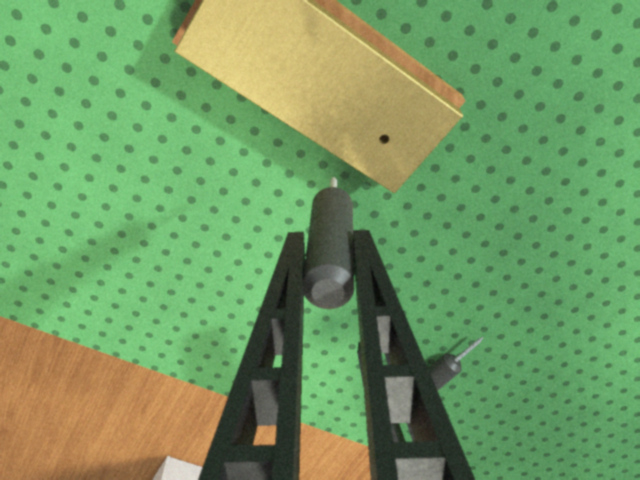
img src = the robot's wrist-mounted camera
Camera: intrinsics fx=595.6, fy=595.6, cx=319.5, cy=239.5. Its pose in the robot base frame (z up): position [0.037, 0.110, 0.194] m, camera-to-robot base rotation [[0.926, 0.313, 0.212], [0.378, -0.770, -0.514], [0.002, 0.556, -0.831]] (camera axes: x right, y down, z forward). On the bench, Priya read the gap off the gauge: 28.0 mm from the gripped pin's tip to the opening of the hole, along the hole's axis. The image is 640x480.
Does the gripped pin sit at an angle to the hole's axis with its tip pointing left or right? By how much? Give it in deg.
Right, 1°
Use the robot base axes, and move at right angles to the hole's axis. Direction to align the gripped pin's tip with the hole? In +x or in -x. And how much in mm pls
+x, 16 mm
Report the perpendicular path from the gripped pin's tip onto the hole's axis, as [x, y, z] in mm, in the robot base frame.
[15.9, 5.3, 0.0]
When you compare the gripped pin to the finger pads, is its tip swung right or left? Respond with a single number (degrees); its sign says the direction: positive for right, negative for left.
2
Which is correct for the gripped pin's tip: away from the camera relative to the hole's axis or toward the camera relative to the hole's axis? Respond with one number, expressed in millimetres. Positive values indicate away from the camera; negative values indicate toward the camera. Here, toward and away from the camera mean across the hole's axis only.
-4
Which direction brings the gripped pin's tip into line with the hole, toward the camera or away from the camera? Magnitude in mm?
Away, 4 mm
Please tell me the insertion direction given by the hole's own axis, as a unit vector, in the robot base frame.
[0.00, 0.00, -1.00]
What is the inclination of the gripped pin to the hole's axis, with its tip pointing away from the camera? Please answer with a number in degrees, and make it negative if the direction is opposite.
6
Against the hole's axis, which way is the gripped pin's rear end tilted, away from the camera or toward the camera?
Toward
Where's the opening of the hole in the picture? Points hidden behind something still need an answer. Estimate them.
(384, 139)
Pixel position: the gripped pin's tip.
(333, 177)
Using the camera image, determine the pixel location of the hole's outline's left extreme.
(378, 140)
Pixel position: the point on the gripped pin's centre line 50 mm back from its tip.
(329, 268)
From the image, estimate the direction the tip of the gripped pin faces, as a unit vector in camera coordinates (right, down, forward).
[0.04, -0.47, 0.88]
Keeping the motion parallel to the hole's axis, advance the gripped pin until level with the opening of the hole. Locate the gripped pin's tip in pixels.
(331, 136)
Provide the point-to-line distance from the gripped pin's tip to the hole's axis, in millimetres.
17 mm
